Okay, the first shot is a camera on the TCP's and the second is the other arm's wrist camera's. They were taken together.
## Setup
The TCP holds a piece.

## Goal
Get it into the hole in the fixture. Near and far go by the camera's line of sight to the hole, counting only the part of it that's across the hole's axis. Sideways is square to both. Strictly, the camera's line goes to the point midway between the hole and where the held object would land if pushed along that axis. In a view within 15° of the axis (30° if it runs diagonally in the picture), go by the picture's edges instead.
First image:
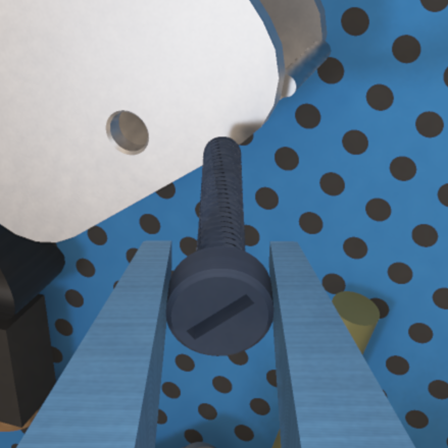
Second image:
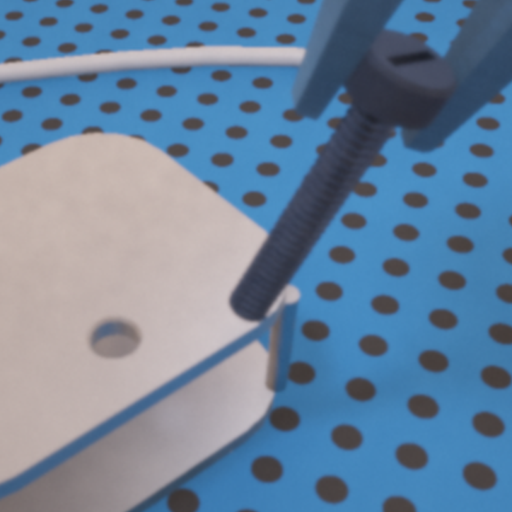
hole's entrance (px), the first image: (127,132)
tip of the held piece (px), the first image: (222,152)
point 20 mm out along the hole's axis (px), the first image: (78,167)
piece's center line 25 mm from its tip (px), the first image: (221,210)
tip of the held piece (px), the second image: (246,307)
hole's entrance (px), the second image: (114,337)
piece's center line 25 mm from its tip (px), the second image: (309,212)
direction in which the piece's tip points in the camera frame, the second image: [-0.32, 0.63, 0.71]
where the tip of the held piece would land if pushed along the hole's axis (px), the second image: (245,327)
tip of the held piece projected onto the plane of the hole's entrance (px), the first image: (231,143)

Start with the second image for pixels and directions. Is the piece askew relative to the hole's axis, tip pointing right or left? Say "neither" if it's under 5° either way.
left

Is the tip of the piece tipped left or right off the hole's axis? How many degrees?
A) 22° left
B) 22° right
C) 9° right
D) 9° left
A

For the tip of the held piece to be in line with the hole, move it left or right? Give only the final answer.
left

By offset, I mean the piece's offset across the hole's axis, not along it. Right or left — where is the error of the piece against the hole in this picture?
Right

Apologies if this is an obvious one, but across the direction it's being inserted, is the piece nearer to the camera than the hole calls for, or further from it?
further

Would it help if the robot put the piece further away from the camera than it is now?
No

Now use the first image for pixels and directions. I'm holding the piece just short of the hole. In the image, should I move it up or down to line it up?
up
